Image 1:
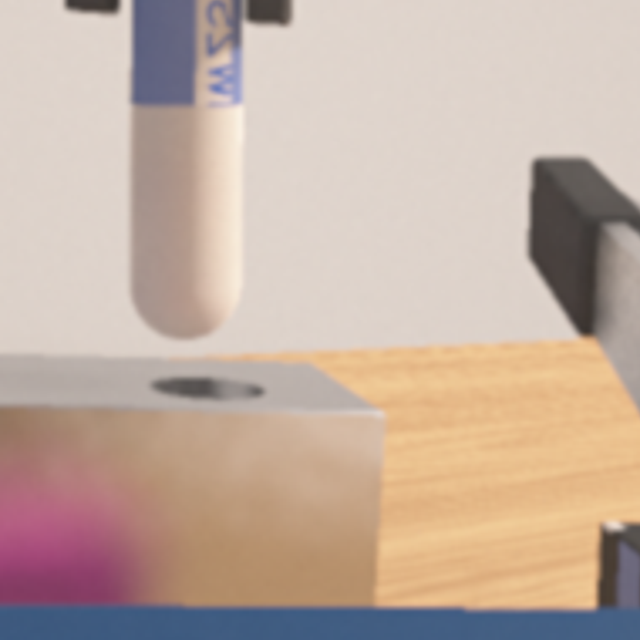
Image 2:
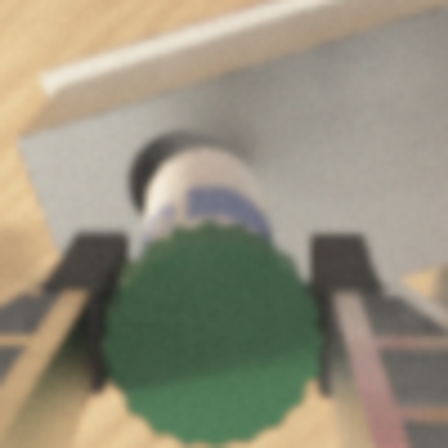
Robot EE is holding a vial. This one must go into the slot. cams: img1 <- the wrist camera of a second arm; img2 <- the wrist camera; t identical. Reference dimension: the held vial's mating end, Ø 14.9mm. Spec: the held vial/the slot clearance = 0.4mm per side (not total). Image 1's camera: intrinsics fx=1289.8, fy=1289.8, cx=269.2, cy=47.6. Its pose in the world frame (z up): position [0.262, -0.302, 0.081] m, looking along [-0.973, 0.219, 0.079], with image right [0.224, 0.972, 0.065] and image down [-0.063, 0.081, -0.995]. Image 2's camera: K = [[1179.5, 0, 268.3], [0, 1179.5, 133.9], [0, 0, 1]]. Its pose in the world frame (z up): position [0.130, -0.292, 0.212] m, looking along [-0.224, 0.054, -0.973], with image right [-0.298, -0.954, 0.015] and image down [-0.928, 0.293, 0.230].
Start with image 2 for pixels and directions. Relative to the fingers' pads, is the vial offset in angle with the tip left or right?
left
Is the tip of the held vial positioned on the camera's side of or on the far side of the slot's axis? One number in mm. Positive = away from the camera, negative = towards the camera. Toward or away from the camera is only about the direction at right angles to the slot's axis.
-1.0
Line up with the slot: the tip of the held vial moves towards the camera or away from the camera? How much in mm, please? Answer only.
away, 1.0 mm
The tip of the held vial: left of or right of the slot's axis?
right
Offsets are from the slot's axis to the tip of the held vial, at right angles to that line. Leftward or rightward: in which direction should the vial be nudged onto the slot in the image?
Leftward
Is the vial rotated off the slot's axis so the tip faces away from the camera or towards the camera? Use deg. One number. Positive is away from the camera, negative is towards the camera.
5
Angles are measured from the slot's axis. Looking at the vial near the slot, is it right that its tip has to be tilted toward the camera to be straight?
Yes
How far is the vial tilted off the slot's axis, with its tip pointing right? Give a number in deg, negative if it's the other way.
-2
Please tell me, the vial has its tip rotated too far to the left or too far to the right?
Too far to the left.
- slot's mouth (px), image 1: (207, 388)
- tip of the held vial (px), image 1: (184, 338)
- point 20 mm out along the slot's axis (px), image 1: (217, 237)
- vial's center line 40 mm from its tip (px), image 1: (186, 40)
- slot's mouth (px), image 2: (182, 183)
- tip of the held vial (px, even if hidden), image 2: (204, 193)
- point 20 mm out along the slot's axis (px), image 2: (173, 226)
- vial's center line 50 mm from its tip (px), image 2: (211, 299)
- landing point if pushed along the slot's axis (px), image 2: (206, 181)
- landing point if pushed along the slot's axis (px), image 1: (181, 386)
